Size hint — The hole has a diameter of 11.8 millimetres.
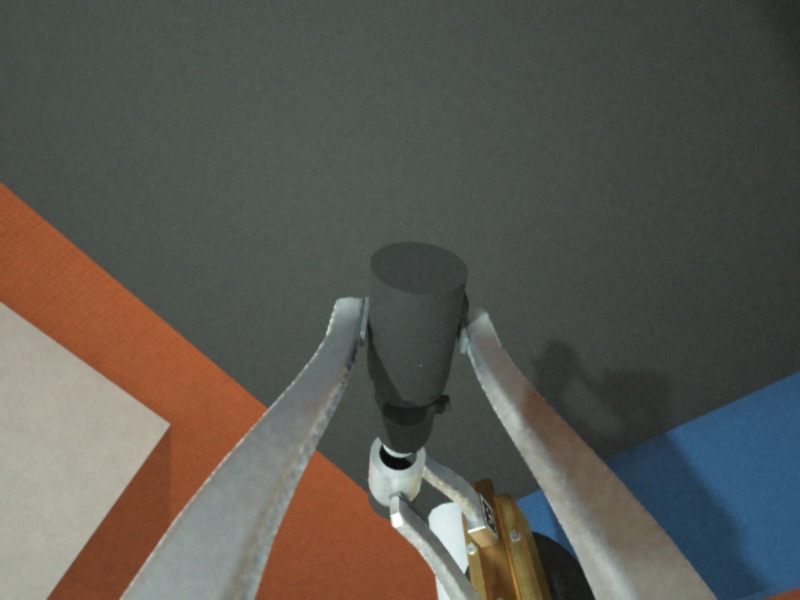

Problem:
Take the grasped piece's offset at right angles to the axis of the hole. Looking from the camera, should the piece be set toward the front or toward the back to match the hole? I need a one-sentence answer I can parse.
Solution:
It should be set toward the front.
